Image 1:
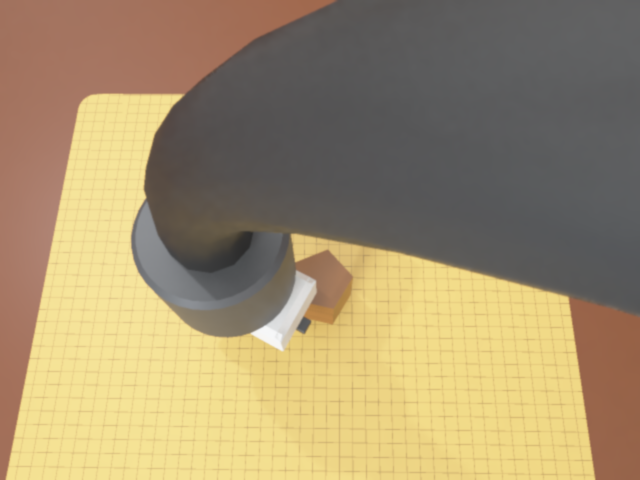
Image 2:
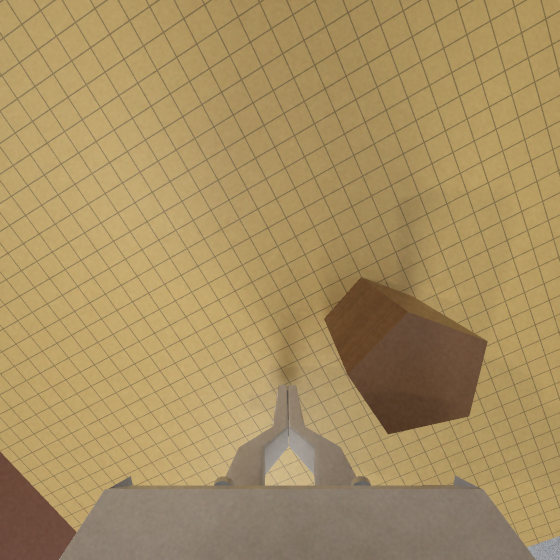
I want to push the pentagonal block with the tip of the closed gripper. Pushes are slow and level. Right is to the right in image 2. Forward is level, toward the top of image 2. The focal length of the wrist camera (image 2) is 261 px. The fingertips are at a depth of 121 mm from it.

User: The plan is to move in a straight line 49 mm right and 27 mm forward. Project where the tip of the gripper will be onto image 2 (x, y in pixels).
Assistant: (399, 341)

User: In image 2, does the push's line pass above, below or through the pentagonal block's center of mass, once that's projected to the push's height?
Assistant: Below it

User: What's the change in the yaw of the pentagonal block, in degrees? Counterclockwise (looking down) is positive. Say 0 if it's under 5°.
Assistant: 57
